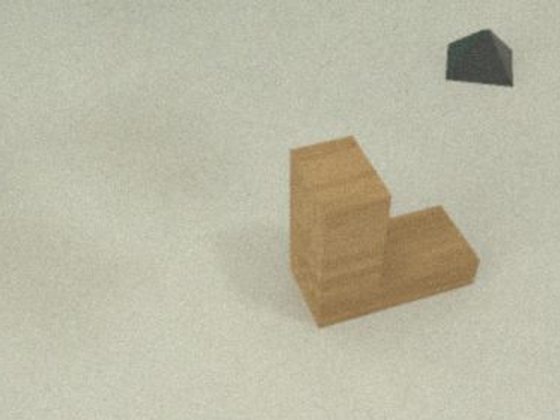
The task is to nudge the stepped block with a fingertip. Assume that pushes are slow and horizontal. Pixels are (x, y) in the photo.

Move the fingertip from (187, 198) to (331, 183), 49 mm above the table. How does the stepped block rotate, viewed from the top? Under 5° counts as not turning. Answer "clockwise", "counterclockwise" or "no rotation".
clockwise
